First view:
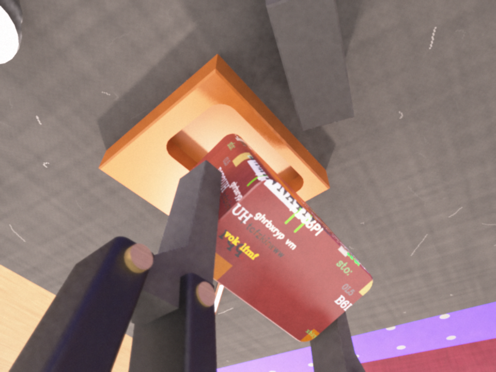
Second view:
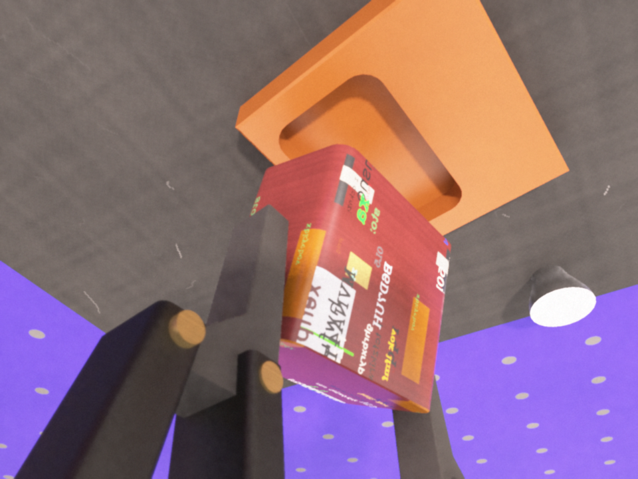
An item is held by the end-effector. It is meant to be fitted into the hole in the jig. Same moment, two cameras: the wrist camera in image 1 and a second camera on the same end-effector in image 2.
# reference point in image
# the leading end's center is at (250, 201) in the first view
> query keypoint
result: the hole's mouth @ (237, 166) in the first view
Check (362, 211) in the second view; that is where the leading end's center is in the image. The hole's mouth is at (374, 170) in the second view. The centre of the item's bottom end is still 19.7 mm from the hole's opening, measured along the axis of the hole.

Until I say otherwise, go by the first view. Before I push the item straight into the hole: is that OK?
No. Swing the item's back end 12.7° left and 20.7° farther from the camera, pivoting on its leading end. Shift the item 5 mm left. Then slide it straight in.
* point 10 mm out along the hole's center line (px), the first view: (237, 182)
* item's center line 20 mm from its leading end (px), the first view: (264, 226)
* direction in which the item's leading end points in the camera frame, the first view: [-0.23, -0.37, 0.90]
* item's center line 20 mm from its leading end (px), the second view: (346, 278)
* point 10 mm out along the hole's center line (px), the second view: (377, 191)
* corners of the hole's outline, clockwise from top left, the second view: (268, 138), (368, 63), (469, 199), (378, 248)
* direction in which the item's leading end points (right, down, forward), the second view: [0.24, -0.87, 0.44]
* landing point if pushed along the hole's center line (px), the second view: (357, 168)
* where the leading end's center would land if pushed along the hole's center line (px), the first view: (250, 167)
